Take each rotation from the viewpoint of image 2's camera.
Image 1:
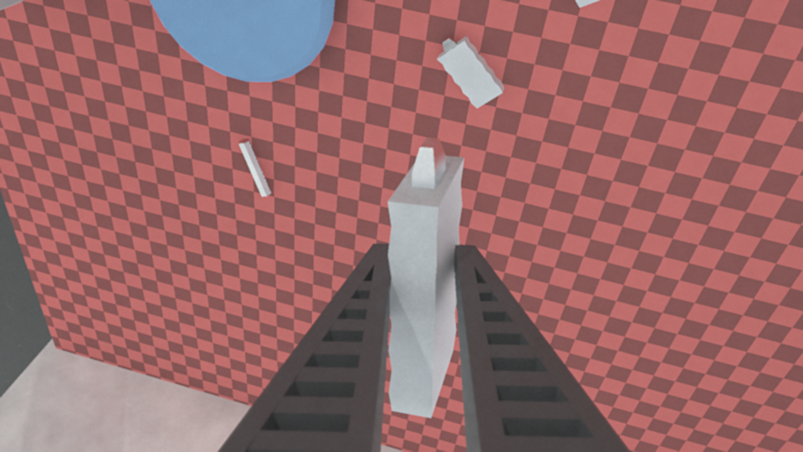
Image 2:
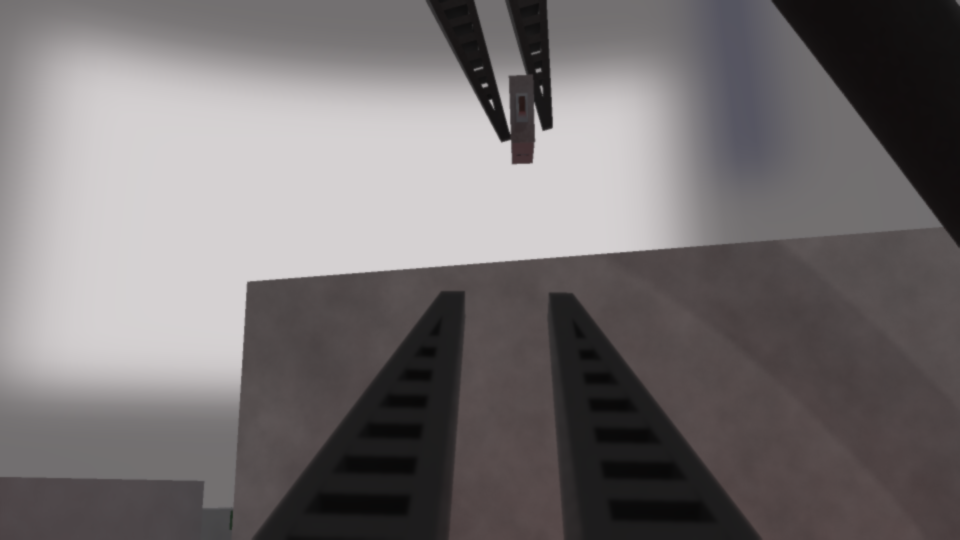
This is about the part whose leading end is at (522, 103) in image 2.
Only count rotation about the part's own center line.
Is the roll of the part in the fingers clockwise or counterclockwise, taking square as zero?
Clockwise
